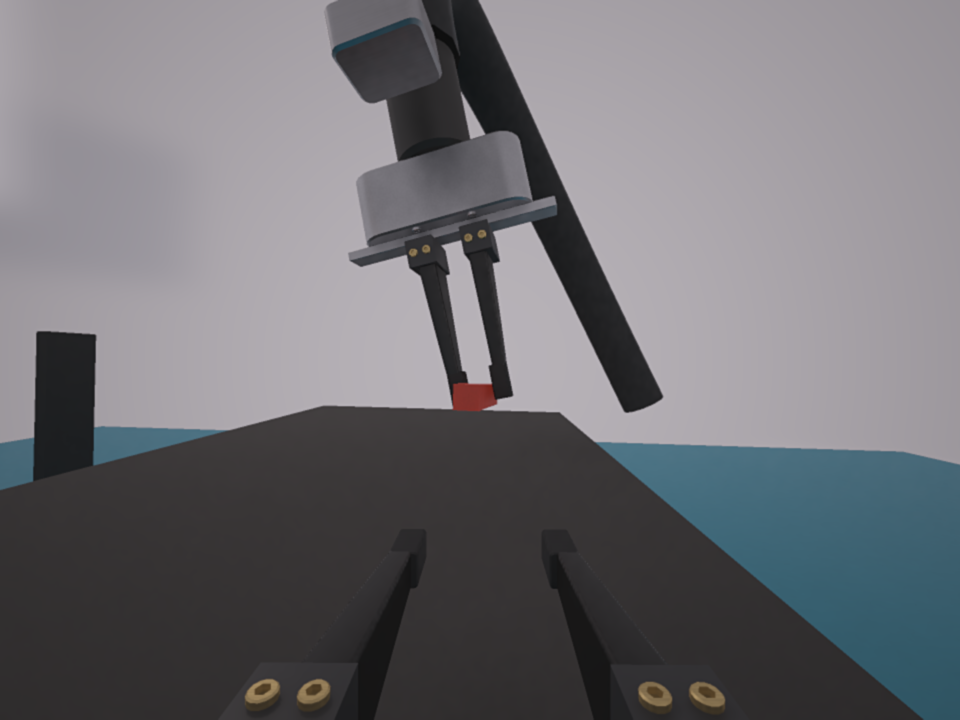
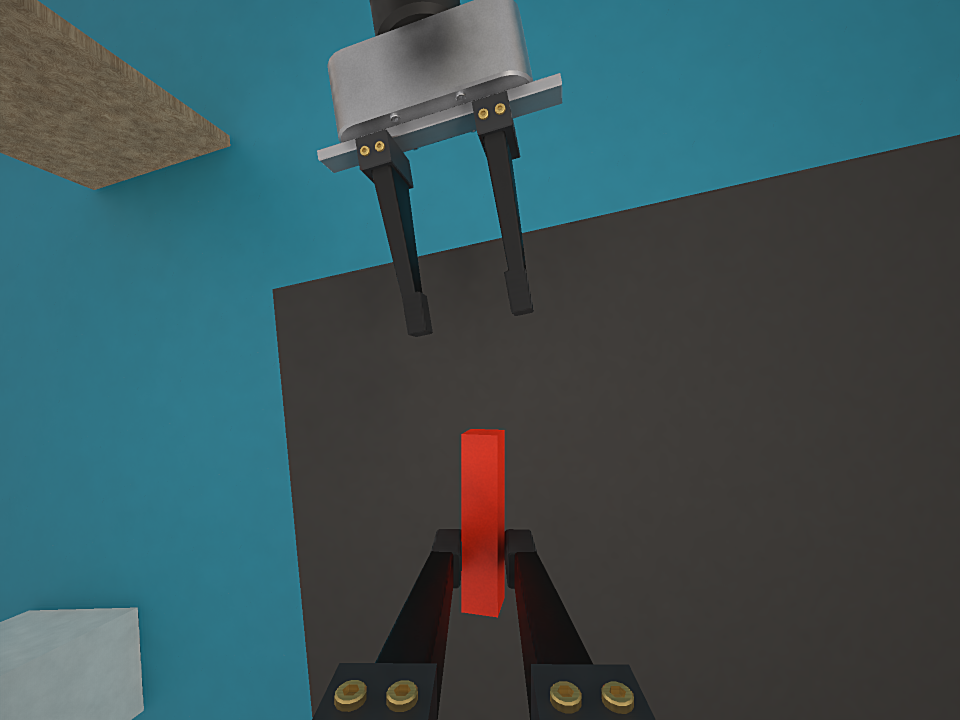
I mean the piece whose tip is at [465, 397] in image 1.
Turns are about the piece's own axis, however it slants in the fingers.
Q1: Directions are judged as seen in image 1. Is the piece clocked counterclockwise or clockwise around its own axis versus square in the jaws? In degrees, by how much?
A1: 13° clockwise
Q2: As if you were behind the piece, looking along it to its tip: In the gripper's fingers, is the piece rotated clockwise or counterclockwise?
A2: Counterclockwise
